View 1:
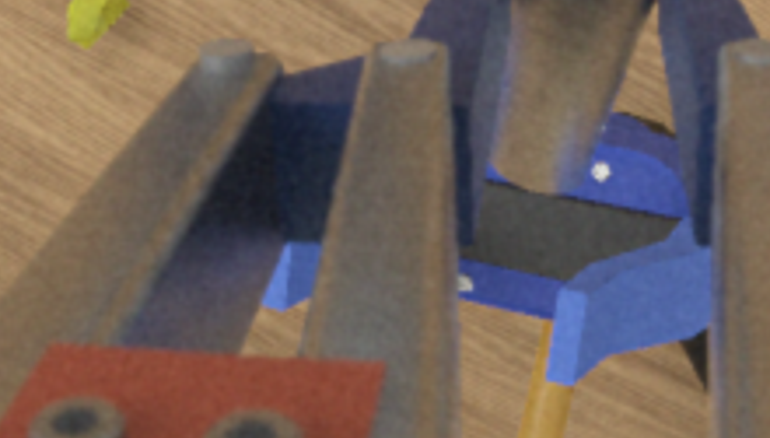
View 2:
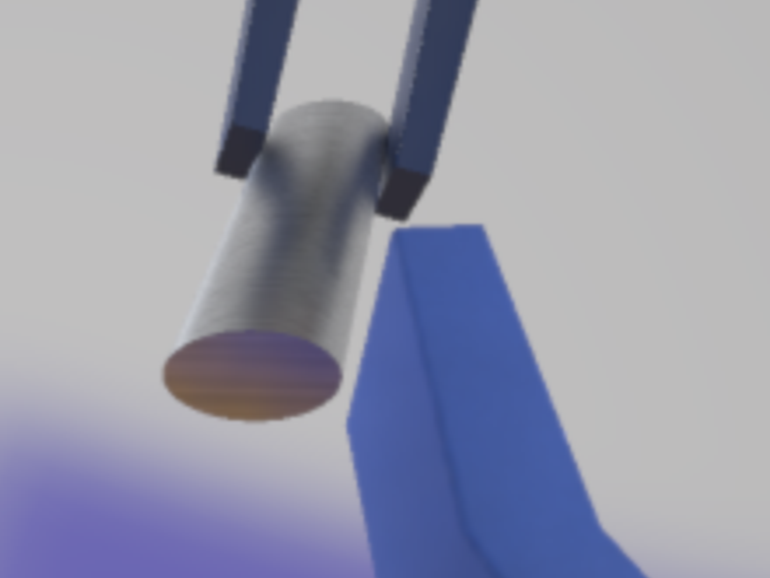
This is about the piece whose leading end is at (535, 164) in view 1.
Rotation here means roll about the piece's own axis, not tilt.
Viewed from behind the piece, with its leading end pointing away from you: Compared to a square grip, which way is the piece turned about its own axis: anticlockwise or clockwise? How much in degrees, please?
Clockwise, 18°

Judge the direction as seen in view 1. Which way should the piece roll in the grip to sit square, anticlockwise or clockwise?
Anticlockwise

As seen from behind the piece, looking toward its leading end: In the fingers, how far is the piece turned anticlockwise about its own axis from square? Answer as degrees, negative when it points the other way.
-18

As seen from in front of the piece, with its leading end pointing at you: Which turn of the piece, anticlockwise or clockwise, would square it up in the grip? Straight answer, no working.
Clockwise
